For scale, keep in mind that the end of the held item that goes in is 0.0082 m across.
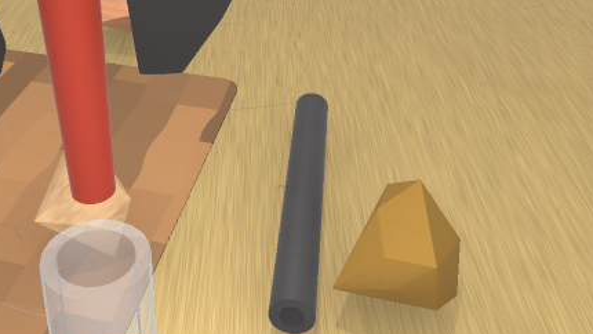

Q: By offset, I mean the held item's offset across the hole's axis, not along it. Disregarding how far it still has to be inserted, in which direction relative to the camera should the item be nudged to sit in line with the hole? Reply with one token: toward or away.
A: toward
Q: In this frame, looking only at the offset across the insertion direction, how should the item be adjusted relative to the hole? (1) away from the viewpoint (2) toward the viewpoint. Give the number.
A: 2
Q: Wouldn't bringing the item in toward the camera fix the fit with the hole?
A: Yes
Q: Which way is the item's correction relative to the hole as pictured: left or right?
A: Left
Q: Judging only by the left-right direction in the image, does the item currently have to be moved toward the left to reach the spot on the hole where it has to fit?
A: Yes
